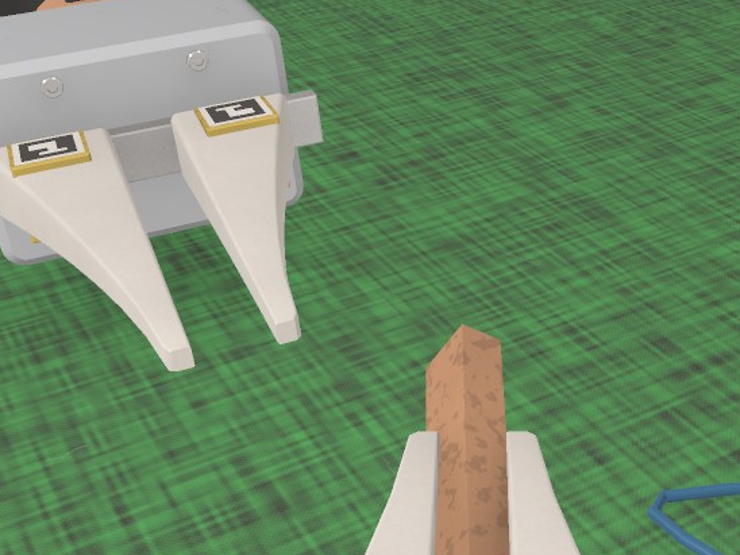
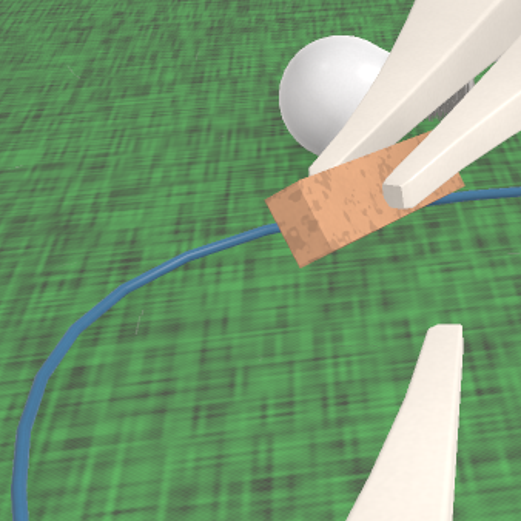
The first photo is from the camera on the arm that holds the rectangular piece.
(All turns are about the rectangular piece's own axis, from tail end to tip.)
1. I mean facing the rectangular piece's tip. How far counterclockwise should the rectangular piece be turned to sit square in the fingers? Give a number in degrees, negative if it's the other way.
-31
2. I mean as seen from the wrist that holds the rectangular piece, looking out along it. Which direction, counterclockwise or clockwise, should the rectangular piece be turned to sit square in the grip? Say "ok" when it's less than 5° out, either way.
Counterclockwise
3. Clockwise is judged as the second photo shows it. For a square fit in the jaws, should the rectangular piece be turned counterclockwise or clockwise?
Clockwise
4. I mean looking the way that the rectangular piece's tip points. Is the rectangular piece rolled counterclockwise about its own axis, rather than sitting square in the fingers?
No
